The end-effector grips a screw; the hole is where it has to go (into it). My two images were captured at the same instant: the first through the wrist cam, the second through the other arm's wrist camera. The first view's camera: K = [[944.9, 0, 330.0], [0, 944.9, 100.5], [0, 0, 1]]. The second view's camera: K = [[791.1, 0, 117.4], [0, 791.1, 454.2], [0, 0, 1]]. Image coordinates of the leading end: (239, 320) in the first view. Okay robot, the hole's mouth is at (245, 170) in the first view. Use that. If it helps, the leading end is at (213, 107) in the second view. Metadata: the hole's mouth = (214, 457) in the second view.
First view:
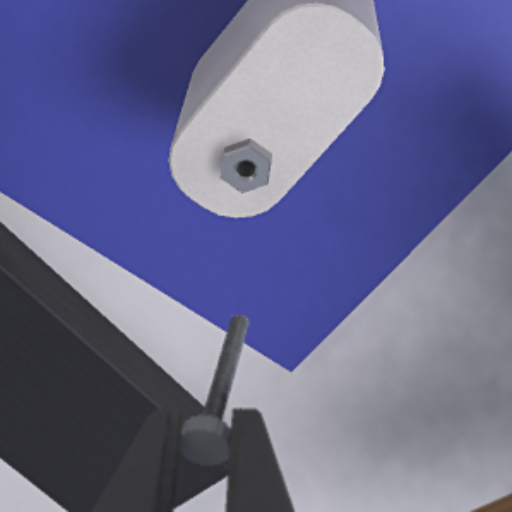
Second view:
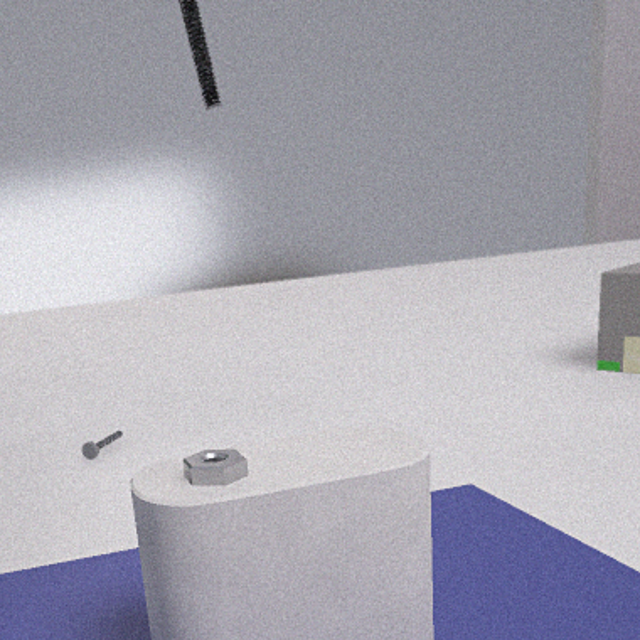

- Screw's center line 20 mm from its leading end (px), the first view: (211, 421)
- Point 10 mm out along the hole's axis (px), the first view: (242, 194)
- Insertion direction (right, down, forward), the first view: [-0.02, -0.42, 0.91]
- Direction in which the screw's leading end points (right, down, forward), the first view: [0.11, -0.49, 0.86]
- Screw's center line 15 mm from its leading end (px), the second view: (189, 8)
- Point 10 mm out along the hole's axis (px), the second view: (208, 404)
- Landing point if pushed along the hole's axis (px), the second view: (245, 450)
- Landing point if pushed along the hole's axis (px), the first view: (259, 148)

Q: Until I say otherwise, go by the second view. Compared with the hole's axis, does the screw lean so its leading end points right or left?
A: Right

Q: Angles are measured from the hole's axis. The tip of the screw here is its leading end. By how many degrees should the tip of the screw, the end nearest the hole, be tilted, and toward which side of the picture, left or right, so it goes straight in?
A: 9° to the left

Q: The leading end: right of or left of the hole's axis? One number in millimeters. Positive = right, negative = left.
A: 5.7

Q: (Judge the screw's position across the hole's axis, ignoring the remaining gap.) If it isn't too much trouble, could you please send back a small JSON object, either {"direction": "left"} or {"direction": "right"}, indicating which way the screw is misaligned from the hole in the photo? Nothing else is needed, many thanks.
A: {"direction": "right"}

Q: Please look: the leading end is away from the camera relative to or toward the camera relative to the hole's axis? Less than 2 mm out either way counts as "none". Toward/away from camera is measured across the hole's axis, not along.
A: Away

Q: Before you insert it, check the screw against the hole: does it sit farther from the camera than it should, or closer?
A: Farther

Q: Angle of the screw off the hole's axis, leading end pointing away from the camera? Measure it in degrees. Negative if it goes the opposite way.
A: 0

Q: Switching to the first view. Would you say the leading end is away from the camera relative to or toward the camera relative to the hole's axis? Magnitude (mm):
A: Toward, 5.8 mm

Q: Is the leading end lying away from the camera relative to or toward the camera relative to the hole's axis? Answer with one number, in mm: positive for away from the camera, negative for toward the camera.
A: -5.8
